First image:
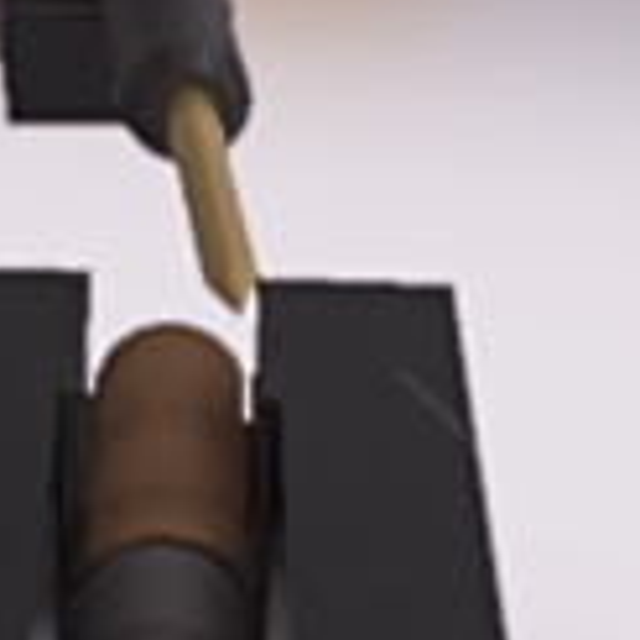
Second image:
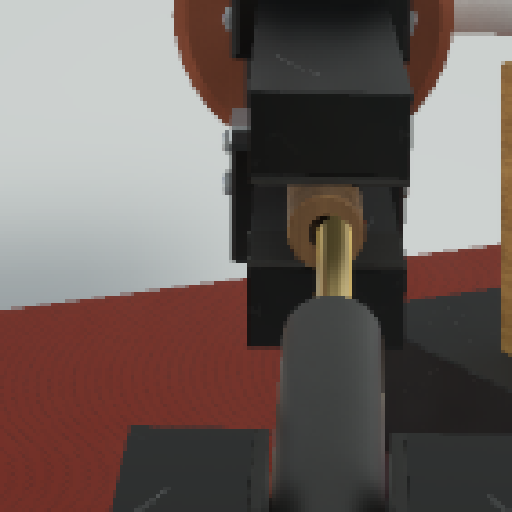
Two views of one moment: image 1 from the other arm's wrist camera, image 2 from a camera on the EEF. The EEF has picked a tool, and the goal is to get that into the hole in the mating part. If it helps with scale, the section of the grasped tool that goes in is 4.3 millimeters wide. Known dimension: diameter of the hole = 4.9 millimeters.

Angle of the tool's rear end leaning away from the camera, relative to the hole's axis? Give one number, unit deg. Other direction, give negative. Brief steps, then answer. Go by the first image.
Leading end at (239, 314)
50 mm back along its center line: (175, 54)
If it were straight, that would be at (238, 40)
The difference has a component of 13.4 px away from the camera
At about 11.03 px/mm, that's 13.4 / 11.03 = 1.2 mm
Its rear end leans asin(1.2 / 50) = 1° that way, so its leading end points towards the camera
Final answer: 1
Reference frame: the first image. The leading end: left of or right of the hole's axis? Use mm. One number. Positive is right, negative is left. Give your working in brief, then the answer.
Leading end at (239, 314), hole at (170, 386)
Gap along the axis ≈ 9.0 mm
Pushed straight in, it lands at (240, 376)
Its miss has a component of 69.5 px right
Scale that way ≈ 14.98 px/mm
Offset = 69.5 / 14.98 = 4.6 mm
Final answer: 4.6
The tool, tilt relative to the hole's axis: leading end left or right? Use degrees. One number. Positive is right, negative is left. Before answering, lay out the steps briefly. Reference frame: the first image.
Leading end at (239, 314)
50 mm back along its center line: (175, 54)
If it were straight, that would be at (238, 40)
The difference has a component of 62.6 px left
At about 11.75 px/mm, that's 62.6 / 11.75 = 5.3 mm
Its rear end leans asin(5.3 / 50) = 6° that way, so its leading end points right
Final answer: 6
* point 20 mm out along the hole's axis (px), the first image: (175, 252)
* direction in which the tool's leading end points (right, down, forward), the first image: [0.10, 0.45, -0.89]
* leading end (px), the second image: (335, 216)
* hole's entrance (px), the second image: (326, 233)
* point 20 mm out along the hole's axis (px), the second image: (329, 275)
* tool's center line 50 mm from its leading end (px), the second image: (331, 383)
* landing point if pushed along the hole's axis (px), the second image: (333, 199)
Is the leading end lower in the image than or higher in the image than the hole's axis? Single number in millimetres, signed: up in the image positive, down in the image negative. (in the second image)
4.6
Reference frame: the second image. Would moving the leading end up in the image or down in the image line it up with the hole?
down
